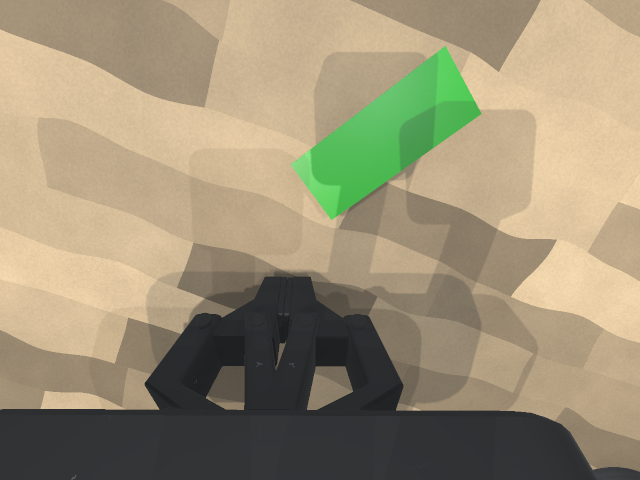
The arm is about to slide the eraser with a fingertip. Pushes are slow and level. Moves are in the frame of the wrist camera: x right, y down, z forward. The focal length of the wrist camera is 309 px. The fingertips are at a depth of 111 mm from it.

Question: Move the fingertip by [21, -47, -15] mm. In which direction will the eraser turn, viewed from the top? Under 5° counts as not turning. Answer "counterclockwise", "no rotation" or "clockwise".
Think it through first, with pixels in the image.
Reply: The push goes from [288, 291] to [352, 148].
In the image, it goes mostly up.
The center of mass is at [380, 140].
The push's line passes left of the center of mass.
Pushing up, left of the center of mass, turns it clockwise.
Answer: clockwise
